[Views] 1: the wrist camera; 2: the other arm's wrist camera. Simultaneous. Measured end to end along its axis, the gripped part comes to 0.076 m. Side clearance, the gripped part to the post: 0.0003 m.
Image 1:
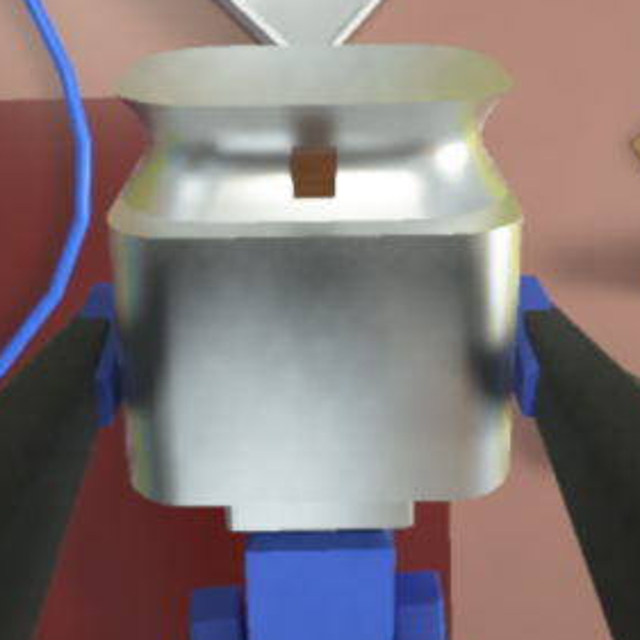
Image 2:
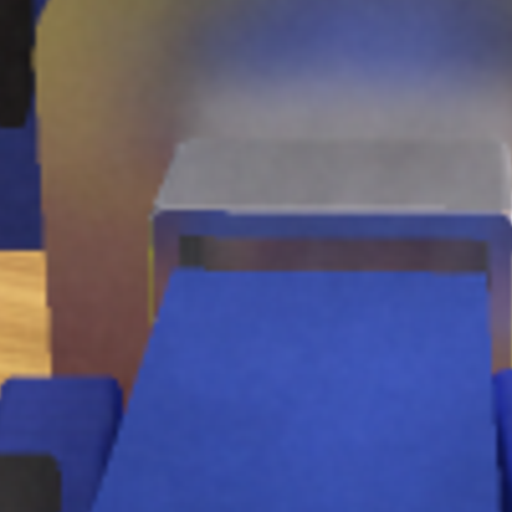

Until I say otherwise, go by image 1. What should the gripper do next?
It's lined up and straight, so push it straight on.
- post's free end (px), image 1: (319, 512)
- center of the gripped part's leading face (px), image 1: (319, 490)
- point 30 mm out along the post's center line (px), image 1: (317, 365)
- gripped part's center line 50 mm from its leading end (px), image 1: (315, 230)
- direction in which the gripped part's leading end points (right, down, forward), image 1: [0.01, 0.95, 0.32]
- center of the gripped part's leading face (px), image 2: (333, 324)
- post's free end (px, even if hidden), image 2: (330, 347)
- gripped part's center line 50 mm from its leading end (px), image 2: (355, 147)
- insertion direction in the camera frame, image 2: [-0.07, 0.30, -0.95]
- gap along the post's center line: 4.7 mm
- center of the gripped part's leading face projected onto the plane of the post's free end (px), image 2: (330, 346)
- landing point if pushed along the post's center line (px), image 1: (319, 512)

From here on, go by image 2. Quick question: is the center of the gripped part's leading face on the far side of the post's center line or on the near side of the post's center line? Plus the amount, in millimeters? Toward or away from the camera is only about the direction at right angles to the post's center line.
near side, 0.2 mm
